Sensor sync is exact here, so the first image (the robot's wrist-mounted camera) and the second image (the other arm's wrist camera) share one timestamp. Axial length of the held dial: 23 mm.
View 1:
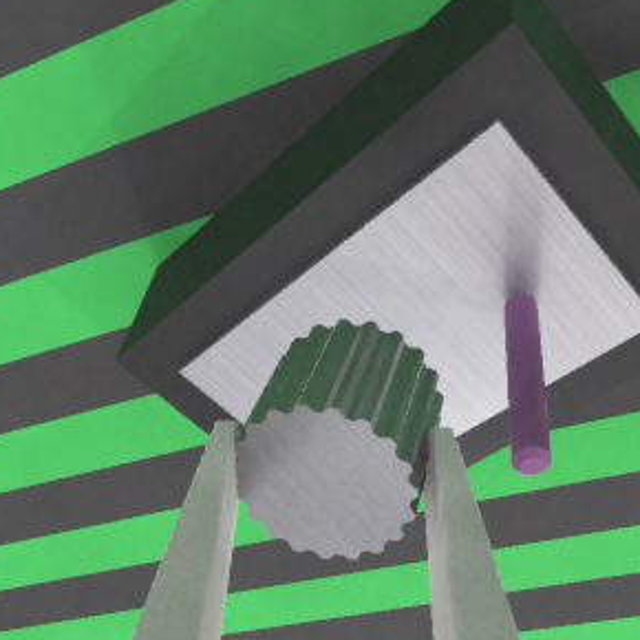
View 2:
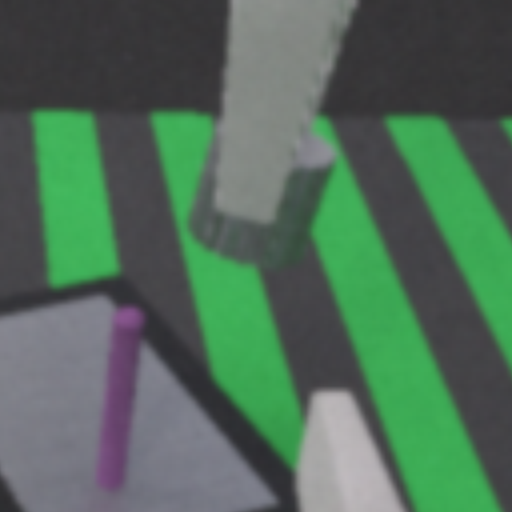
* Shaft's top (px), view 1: (531, 466)
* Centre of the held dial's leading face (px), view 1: (358, 395)
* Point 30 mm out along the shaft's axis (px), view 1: (541, 609)
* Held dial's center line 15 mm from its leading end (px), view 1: (335, 452)
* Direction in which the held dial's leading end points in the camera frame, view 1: [0.26, -0.61, 0.75]
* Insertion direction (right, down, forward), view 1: [0.12, -0.71, 0.70]
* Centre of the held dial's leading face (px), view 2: (244, 239)
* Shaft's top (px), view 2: (129, 312)
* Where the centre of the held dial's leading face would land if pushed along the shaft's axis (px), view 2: (240, 259)
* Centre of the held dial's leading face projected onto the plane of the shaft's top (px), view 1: (361, 375)

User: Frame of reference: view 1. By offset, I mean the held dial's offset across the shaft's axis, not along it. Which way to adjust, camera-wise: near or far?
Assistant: Far.

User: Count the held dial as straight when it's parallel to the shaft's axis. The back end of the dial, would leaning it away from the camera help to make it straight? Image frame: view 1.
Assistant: Yes

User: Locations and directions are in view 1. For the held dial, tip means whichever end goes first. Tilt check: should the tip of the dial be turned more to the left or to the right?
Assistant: left

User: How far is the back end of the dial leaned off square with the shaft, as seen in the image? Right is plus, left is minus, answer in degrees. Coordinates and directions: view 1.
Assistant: -7.1°

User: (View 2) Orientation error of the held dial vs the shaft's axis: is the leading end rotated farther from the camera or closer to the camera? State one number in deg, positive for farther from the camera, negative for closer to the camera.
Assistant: -6.4

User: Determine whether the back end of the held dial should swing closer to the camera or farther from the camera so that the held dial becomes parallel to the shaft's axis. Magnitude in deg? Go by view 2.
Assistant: 6.4° closer
